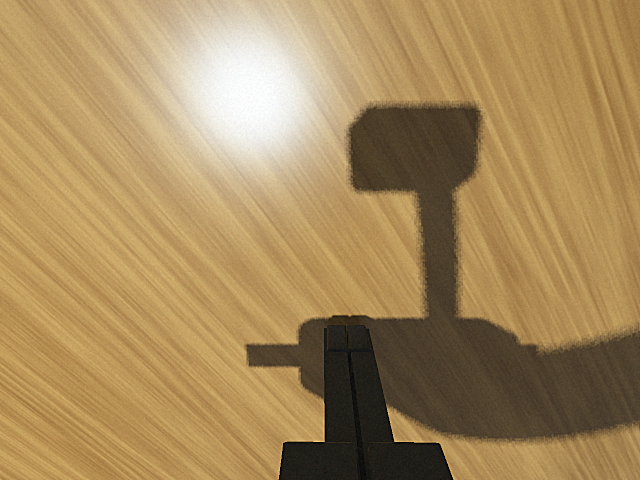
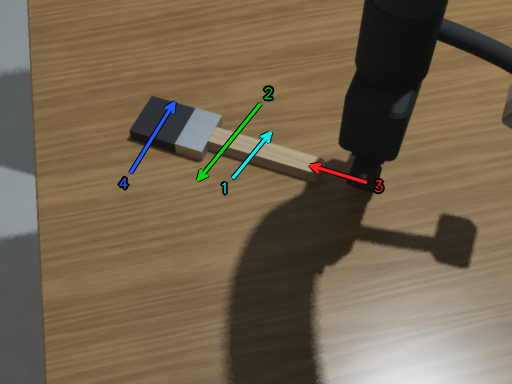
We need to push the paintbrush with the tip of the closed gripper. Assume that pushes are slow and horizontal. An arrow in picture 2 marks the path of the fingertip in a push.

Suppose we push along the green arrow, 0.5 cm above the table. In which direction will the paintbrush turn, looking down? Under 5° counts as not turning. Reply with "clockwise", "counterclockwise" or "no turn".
clockwise
